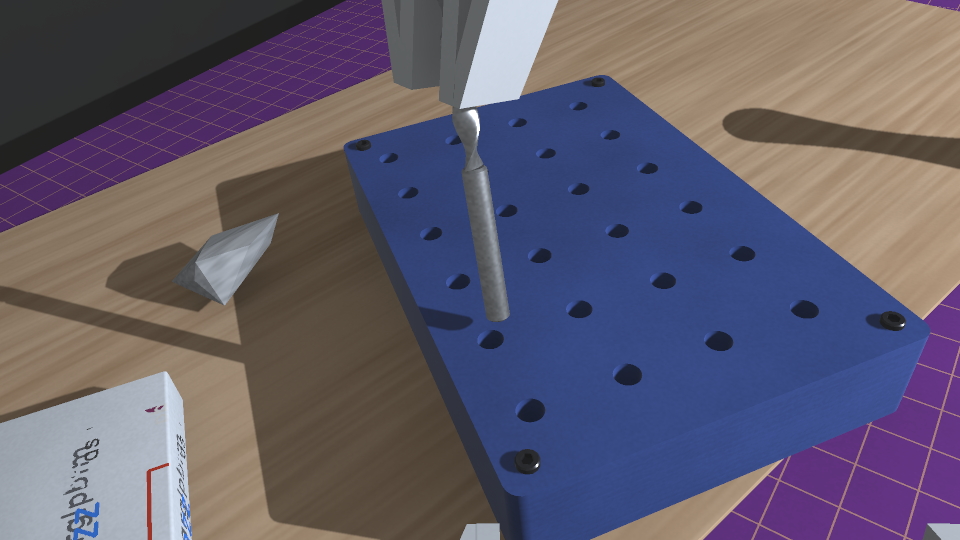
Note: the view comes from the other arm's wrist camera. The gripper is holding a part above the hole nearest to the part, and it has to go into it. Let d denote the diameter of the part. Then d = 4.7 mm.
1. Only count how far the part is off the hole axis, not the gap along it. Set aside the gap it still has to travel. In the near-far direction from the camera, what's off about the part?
It's too far from the camera.

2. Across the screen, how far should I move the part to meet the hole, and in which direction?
2.0 mm to the left

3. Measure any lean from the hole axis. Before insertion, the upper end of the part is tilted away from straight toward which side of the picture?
Left

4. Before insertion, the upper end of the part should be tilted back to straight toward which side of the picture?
Right

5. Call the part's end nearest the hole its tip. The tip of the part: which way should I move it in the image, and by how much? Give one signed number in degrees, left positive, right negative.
3°

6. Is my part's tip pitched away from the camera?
No.

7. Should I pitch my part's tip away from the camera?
Yes.
